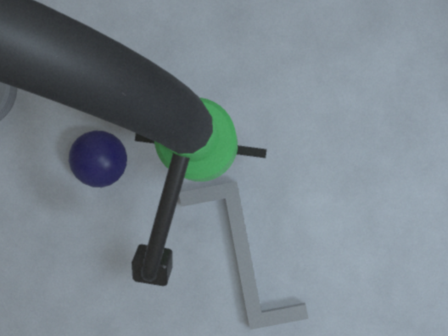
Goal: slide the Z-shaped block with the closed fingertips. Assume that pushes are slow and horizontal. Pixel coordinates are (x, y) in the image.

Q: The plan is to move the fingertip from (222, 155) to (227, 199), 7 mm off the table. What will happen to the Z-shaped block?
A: It slides along with almost no turn.
